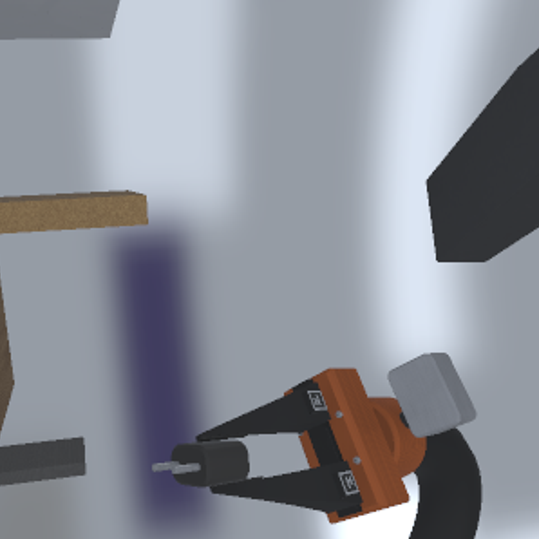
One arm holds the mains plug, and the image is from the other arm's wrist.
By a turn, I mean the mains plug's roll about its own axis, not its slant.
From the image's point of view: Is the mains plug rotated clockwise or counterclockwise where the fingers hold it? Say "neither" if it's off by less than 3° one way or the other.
Clockwise

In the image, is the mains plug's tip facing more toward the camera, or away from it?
Toward
